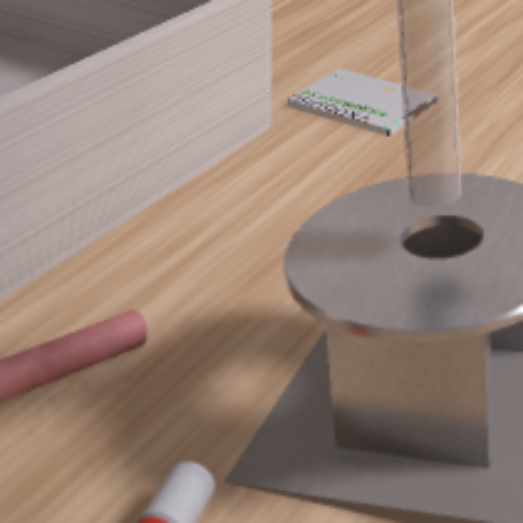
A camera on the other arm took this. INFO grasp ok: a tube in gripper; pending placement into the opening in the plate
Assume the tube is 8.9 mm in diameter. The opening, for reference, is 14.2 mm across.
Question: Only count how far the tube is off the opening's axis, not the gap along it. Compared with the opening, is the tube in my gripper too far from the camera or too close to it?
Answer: It's too close to the camera.
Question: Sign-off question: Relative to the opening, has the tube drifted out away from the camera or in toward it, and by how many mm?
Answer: In toward the camera, 2.2 mm
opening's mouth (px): [442, 236]
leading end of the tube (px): [434, 193]
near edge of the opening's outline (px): [443, 258]
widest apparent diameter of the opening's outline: 84 px
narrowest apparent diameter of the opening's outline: 43 px
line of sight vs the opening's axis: 60°
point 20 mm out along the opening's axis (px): [437, 129]
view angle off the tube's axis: 62°
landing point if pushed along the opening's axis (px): [437, 243]
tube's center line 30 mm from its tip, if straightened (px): [426, 25]
